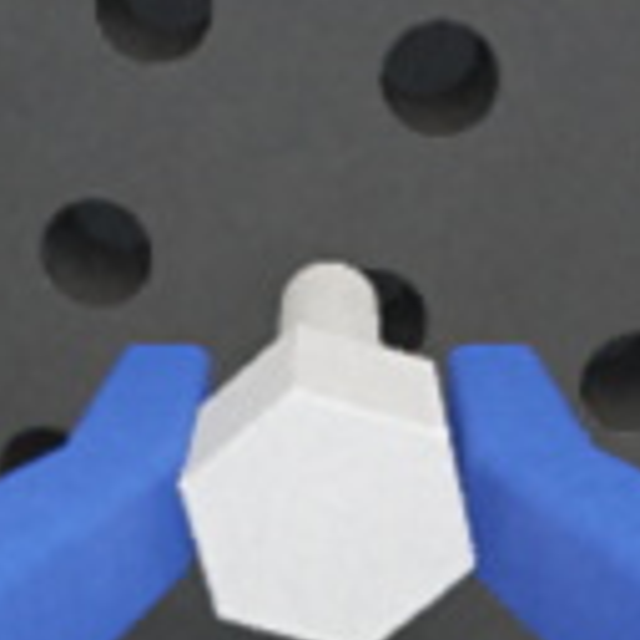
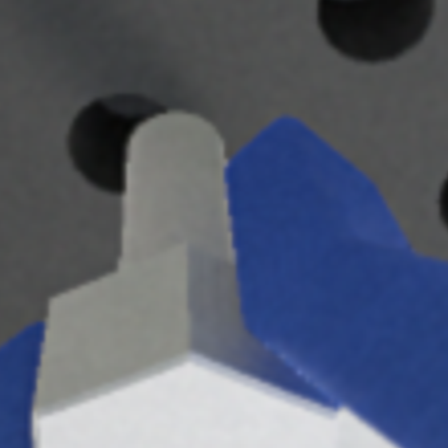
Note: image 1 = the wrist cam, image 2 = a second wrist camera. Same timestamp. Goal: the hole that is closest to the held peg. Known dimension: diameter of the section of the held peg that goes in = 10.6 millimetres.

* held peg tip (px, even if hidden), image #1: (328, 306)
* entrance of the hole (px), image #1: (371, 324)
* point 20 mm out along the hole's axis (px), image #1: (378, 396)
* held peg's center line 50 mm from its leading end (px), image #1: (328, 509)
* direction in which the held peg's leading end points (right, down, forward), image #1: [-0.01, -0.18, 0.98]
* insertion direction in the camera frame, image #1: [-0.02, -0.22, 0.97]
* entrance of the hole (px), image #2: (124, 145)
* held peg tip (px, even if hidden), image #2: (175, 151)
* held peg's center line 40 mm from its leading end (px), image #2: (181, 368)
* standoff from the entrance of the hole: 0.35 cm
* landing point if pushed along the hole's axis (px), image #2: (176, 138)
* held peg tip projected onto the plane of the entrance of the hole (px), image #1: (328, 296)

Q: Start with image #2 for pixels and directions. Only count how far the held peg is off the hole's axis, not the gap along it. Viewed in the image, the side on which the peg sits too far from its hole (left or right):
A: Right

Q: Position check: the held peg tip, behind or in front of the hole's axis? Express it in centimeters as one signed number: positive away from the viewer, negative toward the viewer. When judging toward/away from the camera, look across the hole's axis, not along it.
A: -0.17

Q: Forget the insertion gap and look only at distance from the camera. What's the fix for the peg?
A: Move it away from the camera.

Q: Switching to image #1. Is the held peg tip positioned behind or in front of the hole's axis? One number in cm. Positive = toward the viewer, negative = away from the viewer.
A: 0.38

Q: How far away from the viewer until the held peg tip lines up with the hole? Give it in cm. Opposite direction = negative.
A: 0.38

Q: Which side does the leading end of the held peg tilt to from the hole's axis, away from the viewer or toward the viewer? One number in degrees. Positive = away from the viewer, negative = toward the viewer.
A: 2
